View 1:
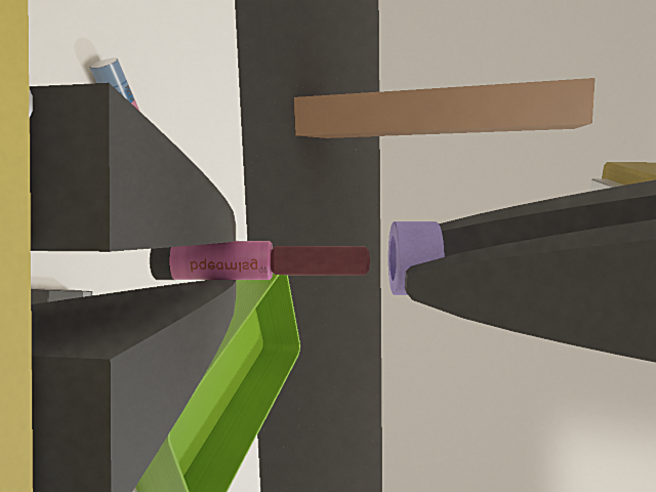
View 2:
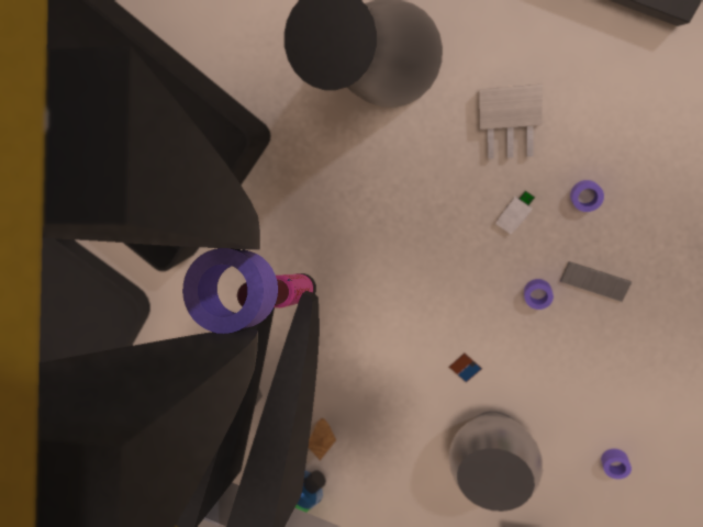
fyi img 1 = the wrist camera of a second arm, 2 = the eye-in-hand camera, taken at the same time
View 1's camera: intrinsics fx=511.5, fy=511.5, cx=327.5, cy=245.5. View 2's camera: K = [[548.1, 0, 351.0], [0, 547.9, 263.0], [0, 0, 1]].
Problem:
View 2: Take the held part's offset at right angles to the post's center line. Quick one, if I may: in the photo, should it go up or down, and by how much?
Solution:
Down, 2 mm
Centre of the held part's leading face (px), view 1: (392, 258)
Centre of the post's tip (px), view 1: (368, 260)
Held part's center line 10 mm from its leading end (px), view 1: (432, 258)
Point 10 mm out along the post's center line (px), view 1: (408, 260)
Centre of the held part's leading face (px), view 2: (240, 288)
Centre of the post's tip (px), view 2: (249, 296)
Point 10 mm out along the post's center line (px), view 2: (234, 298)
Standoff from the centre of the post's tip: 6 mm
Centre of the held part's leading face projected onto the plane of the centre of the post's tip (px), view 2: (249, 287)
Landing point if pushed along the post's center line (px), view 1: (368, 258)
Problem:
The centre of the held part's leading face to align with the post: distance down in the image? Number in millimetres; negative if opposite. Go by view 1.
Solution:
+1
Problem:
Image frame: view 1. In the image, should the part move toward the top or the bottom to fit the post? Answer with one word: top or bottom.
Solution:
bottom
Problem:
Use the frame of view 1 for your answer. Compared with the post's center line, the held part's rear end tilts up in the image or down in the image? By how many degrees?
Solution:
0 degrees
